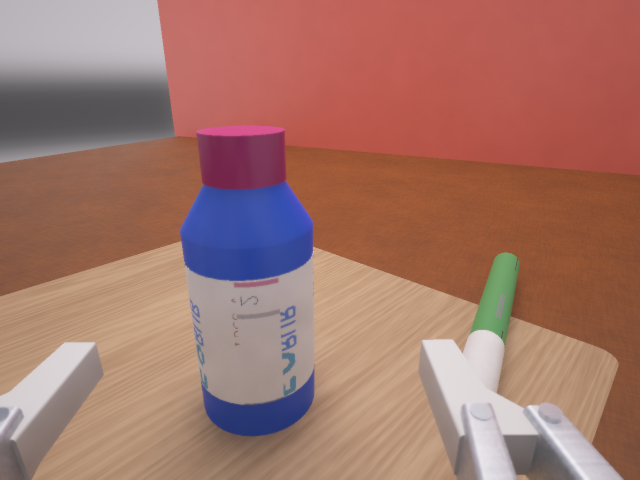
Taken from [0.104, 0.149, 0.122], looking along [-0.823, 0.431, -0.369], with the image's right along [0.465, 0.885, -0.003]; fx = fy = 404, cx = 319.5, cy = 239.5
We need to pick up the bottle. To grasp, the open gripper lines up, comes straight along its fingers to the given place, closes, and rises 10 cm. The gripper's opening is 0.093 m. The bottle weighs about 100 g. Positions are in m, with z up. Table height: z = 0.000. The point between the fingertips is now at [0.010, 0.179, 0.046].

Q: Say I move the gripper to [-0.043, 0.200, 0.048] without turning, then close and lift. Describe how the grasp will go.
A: It's held firmly, and lifts cleanly.

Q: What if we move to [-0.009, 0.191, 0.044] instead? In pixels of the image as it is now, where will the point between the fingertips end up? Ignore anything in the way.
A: [277, 322]

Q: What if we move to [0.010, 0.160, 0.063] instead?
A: [186, 328]
